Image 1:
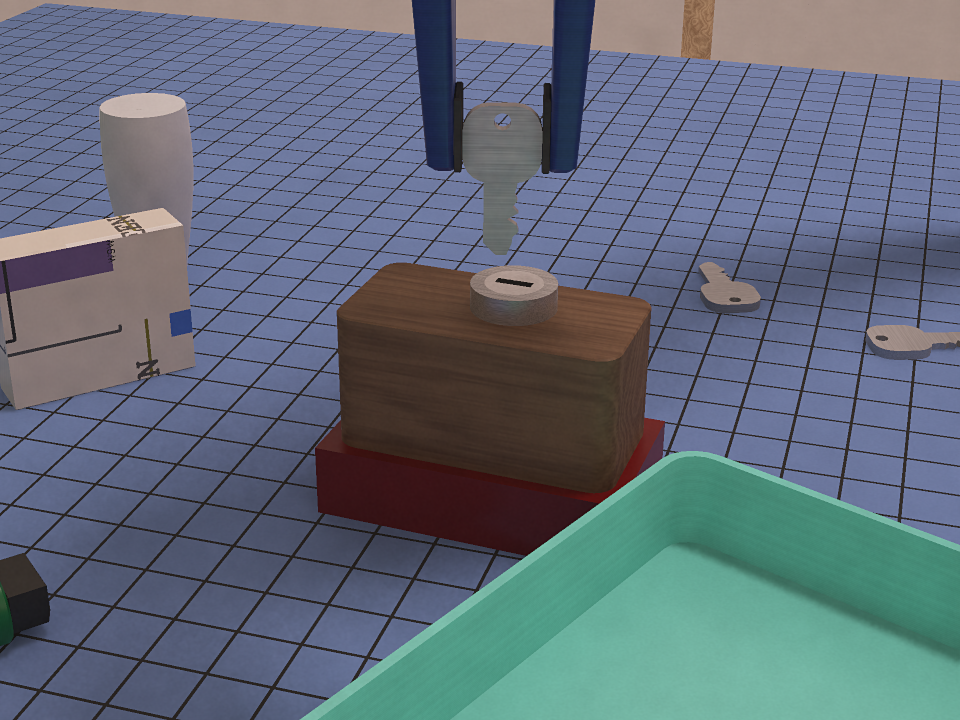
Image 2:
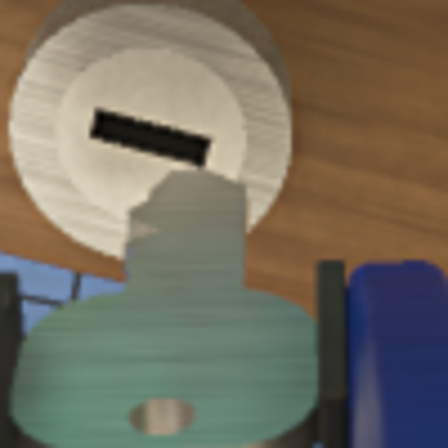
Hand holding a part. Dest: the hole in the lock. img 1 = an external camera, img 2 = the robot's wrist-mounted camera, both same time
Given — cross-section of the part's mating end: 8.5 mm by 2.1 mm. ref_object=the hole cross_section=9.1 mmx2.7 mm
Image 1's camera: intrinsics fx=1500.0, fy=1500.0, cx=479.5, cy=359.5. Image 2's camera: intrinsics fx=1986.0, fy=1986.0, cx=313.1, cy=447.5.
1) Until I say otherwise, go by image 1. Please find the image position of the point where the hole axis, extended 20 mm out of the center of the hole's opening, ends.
(515, 205)
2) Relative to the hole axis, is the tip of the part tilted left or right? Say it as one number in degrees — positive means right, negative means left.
0
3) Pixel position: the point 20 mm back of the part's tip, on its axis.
(501, 174)
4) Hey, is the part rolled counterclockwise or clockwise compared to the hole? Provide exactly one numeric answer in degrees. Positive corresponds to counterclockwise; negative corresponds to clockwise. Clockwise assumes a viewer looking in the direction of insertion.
18
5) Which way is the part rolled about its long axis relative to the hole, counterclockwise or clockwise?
Counterclockwise
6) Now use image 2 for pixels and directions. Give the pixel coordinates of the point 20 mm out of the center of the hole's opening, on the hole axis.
(131, 264)
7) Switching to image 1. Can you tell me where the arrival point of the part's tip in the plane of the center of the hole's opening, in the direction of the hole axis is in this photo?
(500, 282)
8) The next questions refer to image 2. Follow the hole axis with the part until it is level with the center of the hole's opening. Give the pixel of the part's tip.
(194, 137)
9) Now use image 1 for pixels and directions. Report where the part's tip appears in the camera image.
(500, 253)
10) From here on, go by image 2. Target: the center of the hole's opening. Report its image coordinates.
(150, 137)
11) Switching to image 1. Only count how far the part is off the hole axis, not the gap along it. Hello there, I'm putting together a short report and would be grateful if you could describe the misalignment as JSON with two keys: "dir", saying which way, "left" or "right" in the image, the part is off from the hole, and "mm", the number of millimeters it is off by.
{"dir": "left", "mm": 3.3}
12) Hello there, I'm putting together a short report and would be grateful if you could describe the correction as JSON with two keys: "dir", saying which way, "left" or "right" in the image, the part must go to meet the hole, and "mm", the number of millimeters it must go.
{"dir": "right", "mm": 3.3}
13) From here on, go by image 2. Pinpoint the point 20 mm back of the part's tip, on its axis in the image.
(175, 323)
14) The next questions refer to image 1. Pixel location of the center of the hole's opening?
(514, 282)
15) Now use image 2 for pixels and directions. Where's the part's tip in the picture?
(189, 181)
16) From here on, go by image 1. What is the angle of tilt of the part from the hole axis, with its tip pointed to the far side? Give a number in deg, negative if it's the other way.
-1
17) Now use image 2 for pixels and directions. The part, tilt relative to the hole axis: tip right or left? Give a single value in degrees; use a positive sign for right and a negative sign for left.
0
